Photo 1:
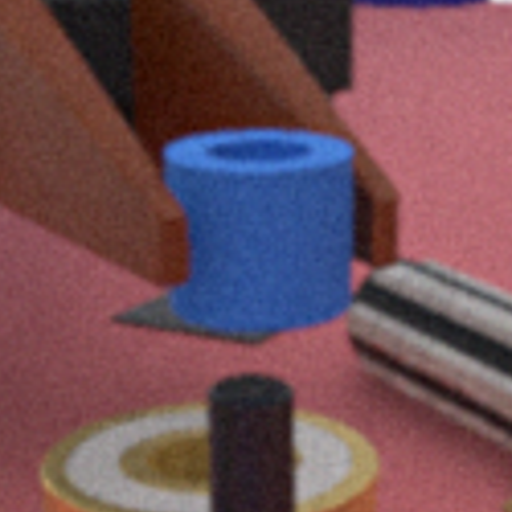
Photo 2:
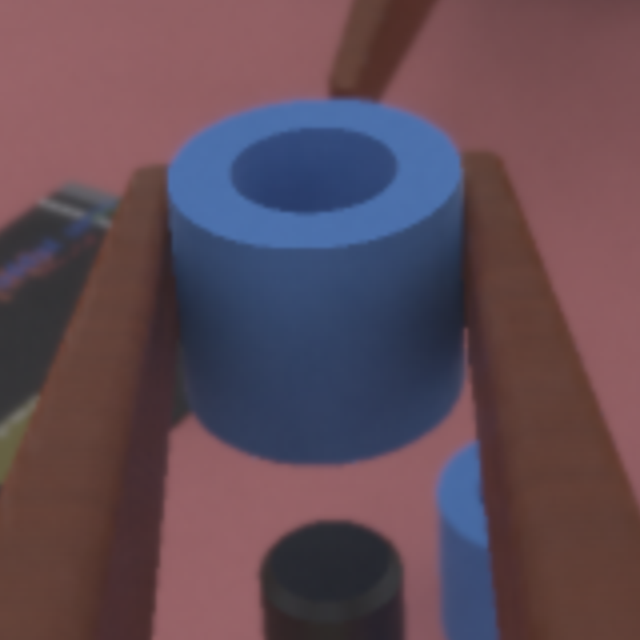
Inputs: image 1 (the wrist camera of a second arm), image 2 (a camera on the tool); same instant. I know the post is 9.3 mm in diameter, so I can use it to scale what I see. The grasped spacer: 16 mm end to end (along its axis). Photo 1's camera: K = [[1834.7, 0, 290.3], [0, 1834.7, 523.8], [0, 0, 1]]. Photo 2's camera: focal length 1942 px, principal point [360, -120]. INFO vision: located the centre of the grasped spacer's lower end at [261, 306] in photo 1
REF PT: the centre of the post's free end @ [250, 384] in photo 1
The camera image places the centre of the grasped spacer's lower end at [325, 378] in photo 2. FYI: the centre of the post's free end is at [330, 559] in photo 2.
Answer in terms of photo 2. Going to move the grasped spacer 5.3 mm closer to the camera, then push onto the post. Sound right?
Yes. It's already straight, so go ahead.
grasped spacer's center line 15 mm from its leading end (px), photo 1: [259, 156]
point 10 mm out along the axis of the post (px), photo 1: [249, 292]
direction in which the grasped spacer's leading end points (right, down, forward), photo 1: [0.01, 0.92, 0.40]
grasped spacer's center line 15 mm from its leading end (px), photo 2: [314, 176]
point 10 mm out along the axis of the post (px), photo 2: [323, 431]
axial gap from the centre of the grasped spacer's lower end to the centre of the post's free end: 10.1 mm
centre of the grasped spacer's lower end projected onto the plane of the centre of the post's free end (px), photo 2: [332, 504]
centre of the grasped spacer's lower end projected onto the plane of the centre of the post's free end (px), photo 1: [263, 401]

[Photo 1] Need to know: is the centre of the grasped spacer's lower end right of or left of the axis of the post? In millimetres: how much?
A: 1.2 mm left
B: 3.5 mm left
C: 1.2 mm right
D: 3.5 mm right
C

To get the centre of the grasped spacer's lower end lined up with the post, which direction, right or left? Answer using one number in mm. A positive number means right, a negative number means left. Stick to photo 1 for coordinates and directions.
-1.2

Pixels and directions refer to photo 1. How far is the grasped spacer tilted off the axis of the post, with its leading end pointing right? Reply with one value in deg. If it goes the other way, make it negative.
0

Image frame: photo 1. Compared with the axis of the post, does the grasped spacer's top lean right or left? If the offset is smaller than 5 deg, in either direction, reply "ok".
ok

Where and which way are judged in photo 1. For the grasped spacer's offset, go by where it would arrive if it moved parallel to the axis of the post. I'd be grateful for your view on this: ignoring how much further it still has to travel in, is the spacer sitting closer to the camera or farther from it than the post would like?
closer

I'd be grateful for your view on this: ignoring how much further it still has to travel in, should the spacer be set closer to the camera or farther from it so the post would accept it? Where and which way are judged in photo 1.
farther
